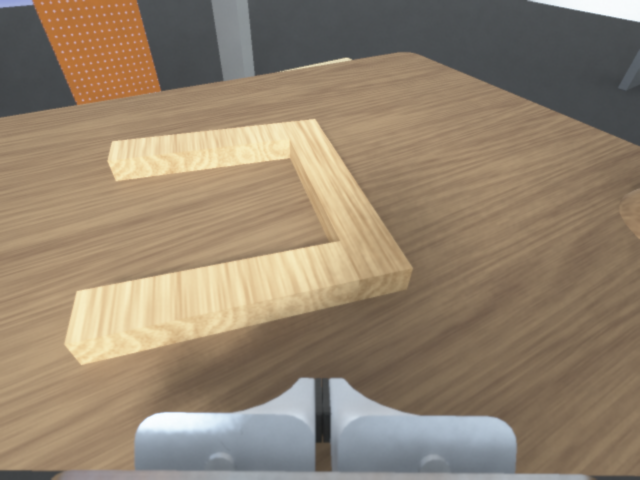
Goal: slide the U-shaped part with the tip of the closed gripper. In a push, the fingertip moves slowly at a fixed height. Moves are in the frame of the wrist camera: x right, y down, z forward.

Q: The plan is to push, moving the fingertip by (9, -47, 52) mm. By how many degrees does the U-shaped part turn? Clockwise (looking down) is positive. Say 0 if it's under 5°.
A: -11

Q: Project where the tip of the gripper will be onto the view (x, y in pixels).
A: (341, 232)

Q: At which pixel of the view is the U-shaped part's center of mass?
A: (262, 198)
